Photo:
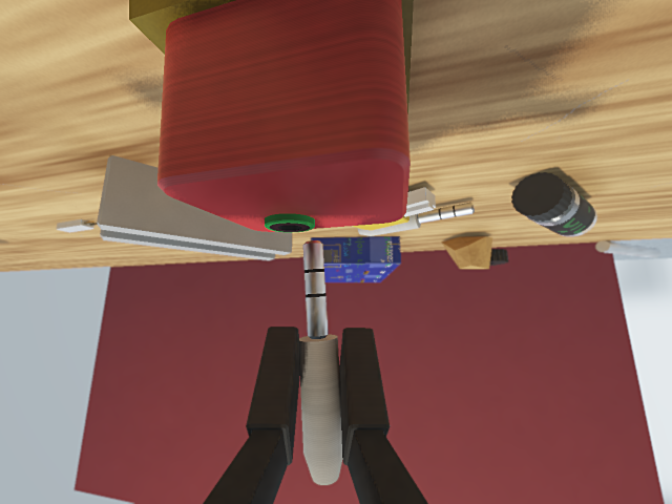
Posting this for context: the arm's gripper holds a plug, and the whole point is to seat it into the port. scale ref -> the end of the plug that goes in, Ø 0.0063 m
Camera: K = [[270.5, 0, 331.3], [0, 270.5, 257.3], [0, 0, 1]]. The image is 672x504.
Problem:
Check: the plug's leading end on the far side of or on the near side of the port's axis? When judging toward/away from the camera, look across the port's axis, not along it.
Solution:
far side
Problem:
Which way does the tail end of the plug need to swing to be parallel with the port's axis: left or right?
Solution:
left
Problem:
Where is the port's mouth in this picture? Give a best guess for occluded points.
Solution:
[289, 227]
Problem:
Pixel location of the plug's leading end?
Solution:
[312, 241]
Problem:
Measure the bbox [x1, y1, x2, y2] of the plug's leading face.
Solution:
[305, 240, 319, 243]
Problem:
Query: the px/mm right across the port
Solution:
3.5
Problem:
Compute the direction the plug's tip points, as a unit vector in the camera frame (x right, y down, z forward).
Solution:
[-0.06, -0.99, 0.12]
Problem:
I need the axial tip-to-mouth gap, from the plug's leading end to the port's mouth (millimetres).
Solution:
2.7 mm
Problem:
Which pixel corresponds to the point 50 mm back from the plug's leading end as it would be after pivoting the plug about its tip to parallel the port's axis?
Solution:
[314, 406]
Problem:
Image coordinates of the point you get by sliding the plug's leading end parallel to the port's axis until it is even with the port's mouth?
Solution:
[312, 233]
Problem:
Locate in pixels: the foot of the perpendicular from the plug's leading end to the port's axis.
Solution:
[289, 236]
